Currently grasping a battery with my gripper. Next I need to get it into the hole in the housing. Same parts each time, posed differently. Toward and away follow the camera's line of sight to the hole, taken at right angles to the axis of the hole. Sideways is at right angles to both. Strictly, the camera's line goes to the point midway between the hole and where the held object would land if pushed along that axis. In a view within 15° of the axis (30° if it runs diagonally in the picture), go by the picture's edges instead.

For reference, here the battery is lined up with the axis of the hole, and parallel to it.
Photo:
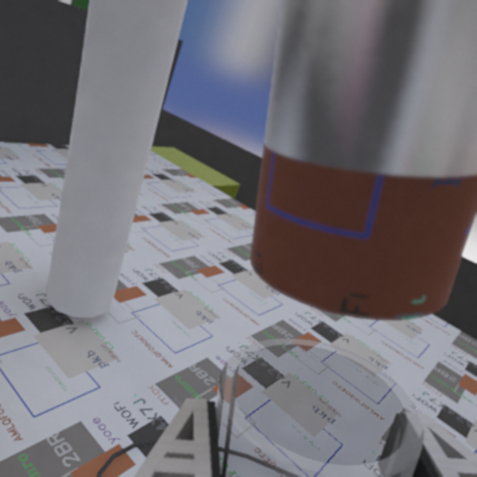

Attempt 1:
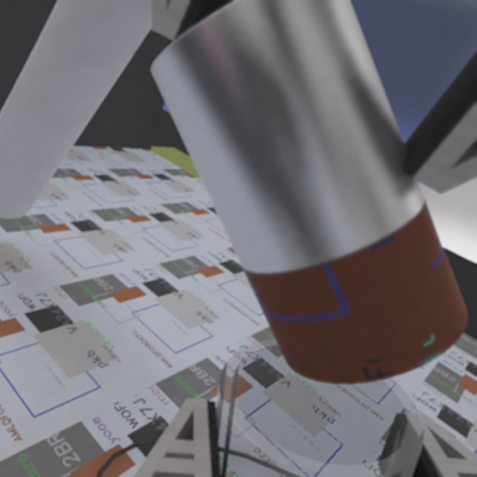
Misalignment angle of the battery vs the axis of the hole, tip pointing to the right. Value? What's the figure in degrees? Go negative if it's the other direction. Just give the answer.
30
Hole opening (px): (315, 394)
